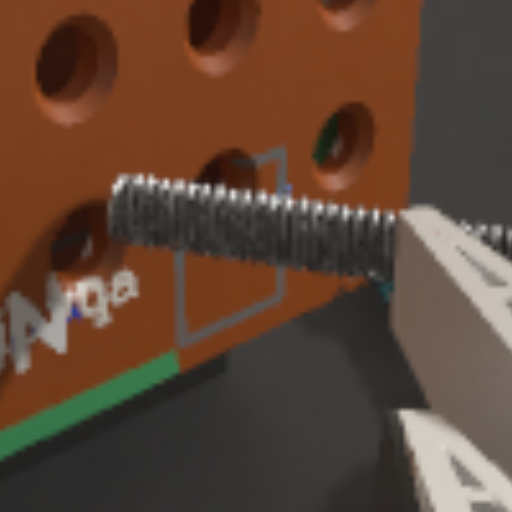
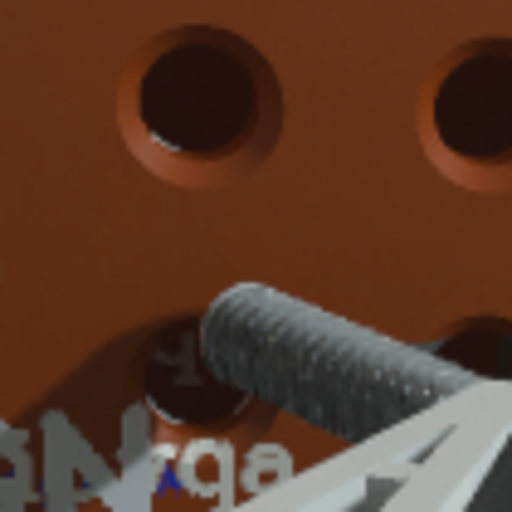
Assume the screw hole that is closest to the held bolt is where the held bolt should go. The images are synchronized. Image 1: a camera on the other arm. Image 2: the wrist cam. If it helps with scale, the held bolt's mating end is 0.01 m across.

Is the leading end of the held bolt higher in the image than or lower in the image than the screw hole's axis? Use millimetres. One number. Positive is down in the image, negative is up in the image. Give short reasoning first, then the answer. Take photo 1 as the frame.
Tip at (118, 207), screw hole at (88, 251)
Gap along the axis ≈ 3.5 mm
Pushed straight in, it lands at (102, 200)
Its miss has a component of 51.7 px up in the image
Scale that way ≈ 7.03 px/mm
Offset = 51.7 / 7.03 = 7.4 mm
=> -7.4
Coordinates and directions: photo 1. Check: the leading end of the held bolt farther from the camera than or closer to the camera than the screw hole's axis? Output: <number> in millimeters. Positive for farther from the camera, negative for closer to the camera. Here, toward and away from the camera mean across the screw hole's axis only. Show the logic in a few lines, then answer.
Photo 1: tip at (118, 207), screw hole at (88, 251)
Photo 2: tip at (241, 332), screw hole at (203, 391)
Let g be the gap along the axis, d the offset away from photo 1's camera, and s the offset downward in photo 1
s ≈ -7.3 mm
In photo 1 it looks 1.1 mm out along the axis: 0.7 g + 0.72 d + 0.02 s = 1.1
In photo 2 it looks 4.8 mm across the axis (right is positive): 0.6 d - 0.8 s = 4.8
Solving: g = 3.6 mm, d = -1.7 mm
=> -1.7
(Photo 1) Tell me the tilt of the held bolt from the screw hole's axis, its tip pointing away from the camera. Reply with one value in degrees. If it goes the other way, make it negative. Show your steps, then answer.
If it were straight, the held bolt would be seen about 45° from end-on
It's seen about 69° from end-on
Its back end leans 69 - 45 = 24° farther from the camera, so its tip points closer to the camera
=> -24
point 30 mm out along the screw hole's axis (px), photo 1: (230, 324)
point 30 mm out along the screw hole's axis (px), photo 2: (238, 506)
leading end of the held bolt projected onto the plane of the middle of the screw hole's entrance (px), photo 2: (237, 321)
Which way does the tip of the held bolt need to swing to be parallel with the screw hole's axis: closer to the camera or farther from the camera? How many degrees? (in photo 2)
10 degrees farther
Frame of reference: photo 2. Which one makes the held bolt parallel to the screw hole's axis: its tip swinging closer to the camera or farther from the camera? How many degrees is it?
10 degrees farther
